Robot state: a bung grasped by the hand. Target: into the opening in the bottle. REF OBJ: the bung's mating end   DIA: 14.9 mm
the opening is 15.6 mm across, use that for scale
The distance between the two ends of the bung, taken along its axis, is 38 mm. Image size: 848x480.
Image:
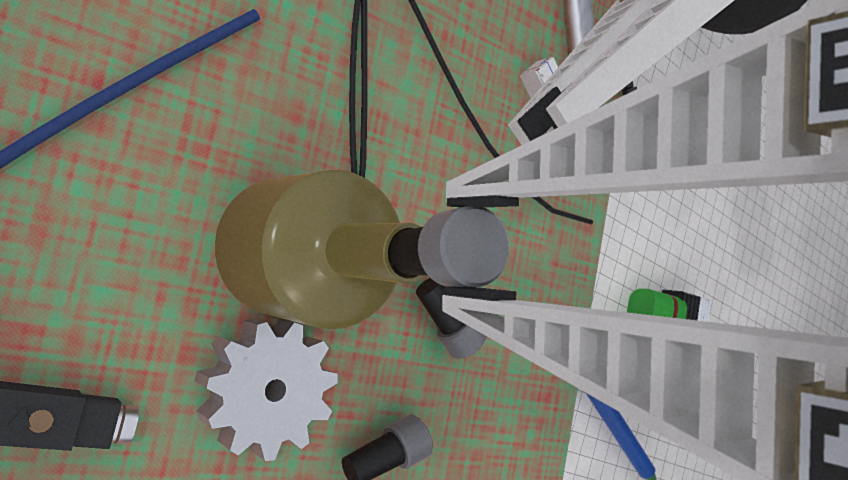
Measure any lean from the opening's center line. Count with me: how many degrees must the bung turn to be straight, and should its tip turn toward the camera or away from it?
7 degrees, toward the camera.

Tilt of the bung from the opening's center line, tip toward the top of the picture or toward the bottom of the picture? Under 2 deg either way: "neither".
down

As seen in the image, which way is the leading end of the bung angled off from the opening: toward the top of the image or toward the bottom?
bottom

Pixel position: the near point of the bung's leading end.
(390, 251)

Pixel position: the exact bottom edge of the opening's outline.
(408, 278)

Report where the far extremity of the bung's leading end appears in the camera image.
(430, 253)

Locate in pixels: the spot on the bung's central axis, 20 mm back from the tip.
(443, 249)

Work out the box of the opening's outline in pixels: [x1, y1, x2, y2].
[387, 227, 430, 278]

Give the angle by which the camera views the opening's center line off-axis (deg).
34 deg

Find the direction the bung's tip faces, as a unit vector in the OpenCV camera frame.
[-0.47, 0.06, 0.88]

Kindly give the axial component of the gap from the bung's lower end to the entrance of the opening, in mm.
1.1 mm

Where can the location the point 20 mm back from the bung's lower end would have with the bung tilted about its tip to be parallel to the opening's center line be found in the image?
(450, 254)

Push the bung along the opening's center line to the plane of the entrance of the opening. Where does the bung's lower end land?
(408, 252)
